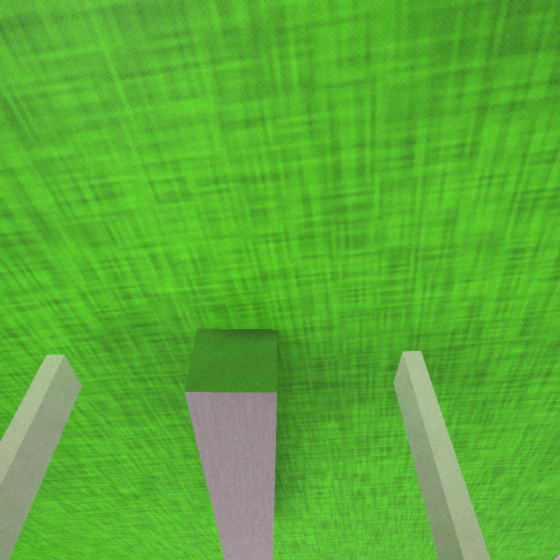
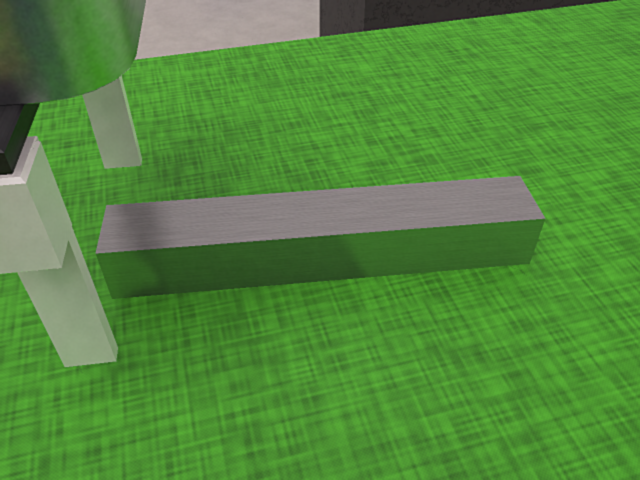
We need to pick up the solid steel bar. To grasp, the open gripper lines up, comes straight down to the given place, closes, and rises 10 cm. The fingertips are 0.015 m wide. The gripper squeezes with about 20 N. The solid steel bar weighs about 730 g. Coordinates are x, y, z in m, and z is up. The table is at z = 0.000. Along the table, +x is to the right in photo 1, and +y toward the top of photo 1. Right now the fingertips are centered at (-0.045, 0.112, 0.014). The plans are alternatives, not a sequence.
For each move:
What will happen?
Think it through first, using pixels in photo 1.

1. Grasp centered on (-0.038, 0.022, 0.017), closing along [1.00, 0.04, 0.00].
Open fingertips: (157, 500) and (375, 495)
Their height above the table: 0.017 m
Way in: clear.
The fingers overlap it by 0.006 m from their tips.
Width at the pads: 0.025 m
Once gripped, the pads press on it head-on.
Weight: about 730 g
Center of mass: (244, 473), 0.012 m horizontally from the middle of where it's gripped
The pads can hold that.
Answer: It's held firmly, and lifts cleanly.

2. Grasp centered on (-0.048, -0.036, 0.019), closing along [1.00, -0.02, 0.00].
Open fingertips: (159, 545) and (340, 545)
Their height above the table: 0.019 m
Way in: clear.
The fingers overlap it by 0.005 m from their tips.
Width at the pads: 0.025 m
Once gripped, the pads press on it head-on.
Weight: about 730 g
Center of mass: (244, 473), 0.070 m horizontally from the middle of where it's gripped
That's more twist than the pads can resist.
Answer: It swings in the fingers, since they grip too far from its center of mass.
